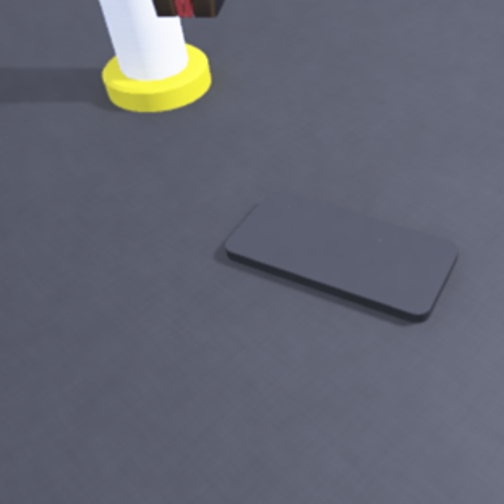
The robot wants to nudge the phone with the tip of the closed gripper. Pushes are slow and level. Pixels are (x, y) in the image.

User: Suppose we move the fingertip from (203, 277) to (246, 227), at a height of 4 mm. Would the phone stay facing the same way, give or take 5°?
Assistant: No
